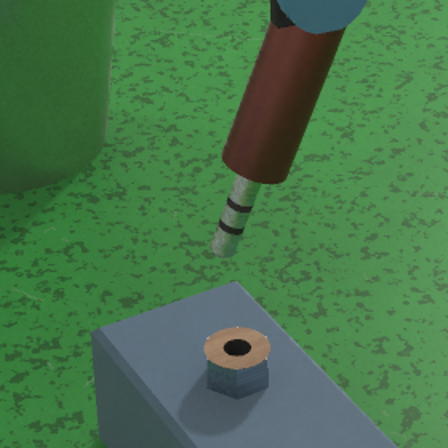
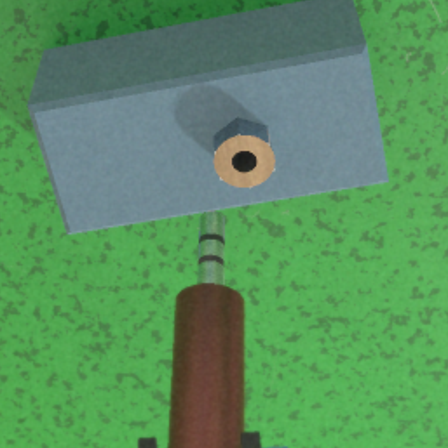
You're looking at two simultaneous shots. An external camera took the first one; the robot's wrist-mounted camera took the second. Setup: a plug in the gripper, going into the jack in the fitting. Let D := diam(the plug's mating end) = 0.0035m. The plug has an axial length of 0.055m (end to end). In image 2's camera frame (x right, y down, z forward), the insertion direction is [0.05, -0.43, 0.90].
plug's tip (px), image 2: (212, 216)
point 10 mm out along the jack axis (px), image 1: (236, 292)
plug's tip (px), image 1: (220, 253)

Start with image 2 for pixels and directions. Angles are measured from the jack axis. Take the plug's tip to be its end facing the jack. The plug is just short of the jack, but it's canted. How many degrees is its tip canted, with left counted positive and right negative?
-2°

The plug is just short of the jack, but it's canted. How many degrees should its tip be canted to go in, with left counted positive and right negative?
+2°
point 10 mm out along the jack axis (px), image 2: (246, 195)
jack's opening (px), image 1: (237, 347)

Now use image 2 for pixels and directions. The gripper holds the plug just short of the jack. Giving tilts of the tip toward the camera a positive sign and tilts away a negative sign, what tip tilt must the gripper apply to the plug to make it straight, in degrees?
-20°

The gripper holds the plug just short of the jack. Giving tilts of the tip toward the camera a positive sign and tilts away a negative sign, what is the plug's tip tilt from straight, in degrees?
+20°
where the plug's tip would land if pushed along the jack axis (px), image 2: (211, 140)
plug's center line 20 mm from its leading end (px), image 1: (269, 125)
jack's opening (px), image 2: (244, 161)

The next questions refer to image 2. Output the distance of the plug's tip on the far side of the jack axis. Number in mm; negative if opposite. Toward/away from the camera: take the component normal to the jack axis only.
-3.9

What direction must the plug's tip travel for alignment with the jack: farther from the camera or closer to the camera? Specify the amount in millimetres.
3.9 mm farther
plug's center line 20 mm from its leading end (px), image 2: (208, 343)
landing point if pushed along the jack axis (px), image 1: (223, 375)

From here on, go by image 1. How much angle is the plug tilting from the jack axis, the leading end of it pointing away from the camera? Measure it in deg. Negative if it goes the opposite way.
-4

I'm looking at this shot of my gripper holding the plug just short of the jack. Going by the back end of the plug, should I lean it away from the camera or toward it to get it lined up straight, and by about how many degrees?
Toward the camera, 4°
